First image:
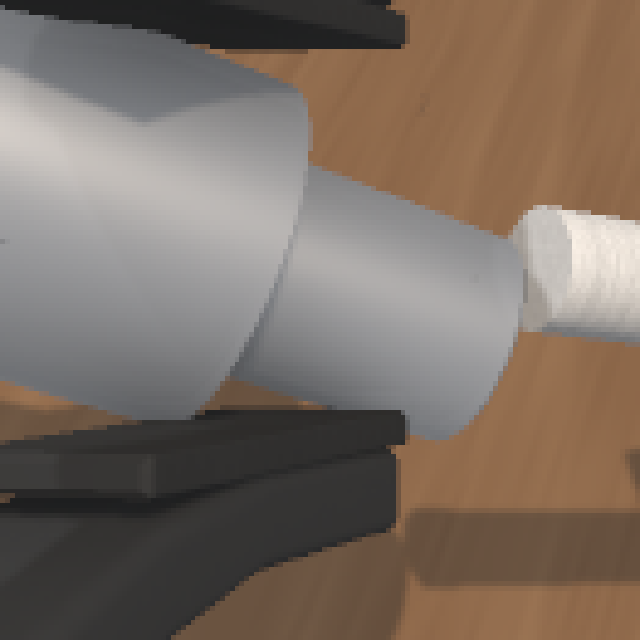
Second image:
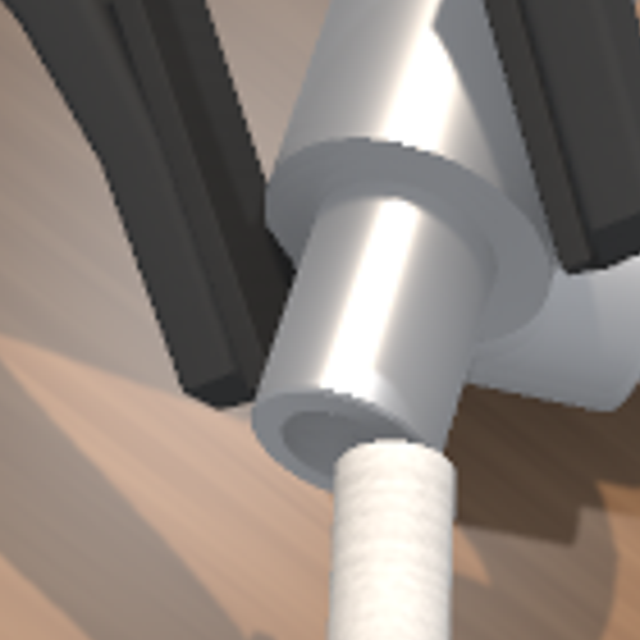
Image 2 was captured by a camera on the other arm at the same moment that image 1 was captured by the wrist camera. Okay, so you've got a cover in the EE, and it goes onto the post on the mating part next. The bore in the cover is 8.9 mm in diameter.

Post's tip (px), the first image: (535, 268)
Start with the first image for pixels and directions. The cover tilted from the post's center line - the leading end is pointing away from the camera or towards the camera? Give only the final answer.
Towards
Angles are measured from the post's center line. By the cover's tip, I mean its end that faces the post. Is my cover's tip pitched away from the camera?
No.
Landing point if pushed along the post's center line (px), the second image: (339, 495)
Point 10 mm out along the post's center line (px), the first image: (399, 249)
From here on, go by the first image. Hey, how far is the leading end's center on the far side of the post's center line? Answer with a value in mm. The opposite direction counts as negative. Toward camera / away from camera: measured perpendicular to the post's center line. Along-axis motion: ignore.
0.9
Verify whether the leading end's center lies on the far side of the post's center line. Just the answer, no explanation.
Yes
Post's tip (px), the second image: (395, 473)
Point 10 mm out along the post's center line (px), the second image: (400, 342)
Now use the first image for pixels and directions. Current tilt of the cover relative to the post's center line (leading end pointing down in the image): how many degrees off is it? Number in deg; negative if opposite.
12
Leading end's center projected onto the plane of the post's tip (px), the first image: (517, 344)
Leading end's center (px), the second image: (341, 449)
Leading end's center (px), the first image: (470, 339)
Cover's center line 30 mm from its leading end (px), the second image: (455, 98)
